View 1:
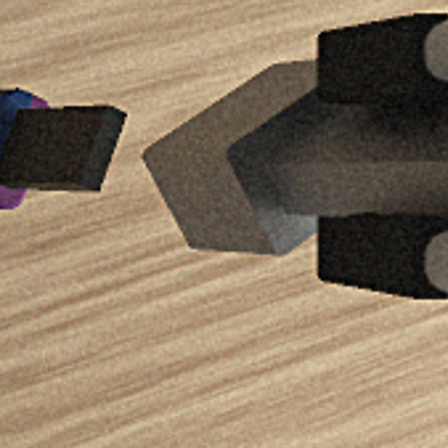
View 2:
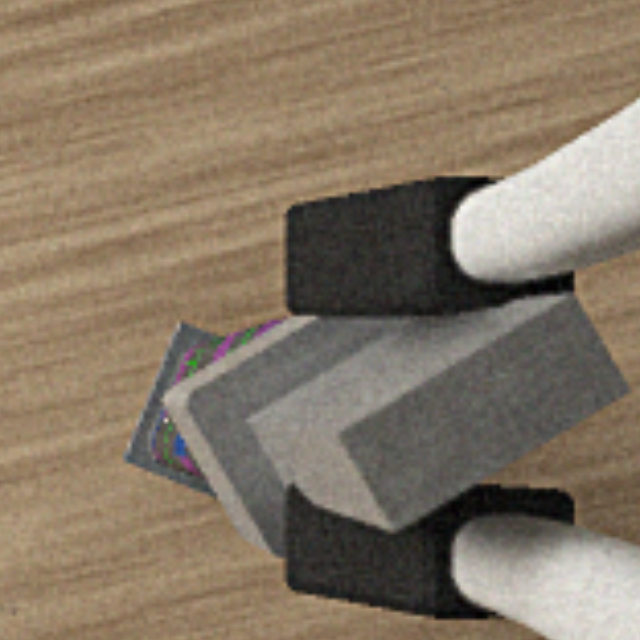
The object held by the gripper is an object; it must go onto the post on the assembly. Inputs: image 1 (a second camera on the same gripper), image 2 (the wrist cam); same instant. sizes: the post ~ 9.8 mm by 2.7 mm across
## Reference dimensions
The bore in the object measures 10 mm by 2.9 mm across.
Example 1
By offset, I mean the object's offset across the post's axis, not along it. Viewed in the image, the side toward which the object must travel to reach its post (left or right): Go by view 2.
Right
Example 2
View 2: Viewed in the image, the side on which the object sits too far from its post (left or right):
Left
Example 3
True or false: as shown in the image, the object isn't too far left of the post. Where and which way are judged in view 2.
False
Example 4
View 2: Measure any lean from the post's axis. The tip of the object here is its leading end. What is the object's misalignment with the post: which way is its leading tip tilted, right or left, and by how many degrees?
Left, 2 degrees
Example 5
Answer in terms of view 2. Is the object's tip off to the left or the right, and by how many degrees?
The left, 2°
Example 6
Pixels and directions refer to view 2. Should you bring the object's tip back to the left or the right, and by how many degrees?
The right, 2°
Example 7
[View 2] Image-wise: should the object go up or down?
Down
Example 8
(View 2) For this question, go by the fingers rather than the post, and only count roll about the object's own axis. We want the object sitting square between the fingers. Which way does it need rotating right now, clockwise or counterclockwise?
It needs rotating clockwise, by 31°.
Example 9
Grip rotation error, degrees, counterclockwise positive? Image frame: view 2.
+31°
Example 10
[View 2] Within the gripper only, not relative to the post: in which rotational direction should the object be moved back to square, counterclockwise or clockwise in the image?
Clockwise
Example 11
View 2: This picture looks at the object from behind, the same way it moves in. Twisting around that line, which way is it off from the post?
Clockwise.
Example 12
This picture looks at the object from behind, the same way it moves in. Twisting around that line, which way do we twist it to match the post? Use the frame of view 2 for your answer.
Counterclockwise.
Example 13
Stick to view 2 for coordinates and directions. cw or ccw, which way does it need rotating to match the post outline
ccw
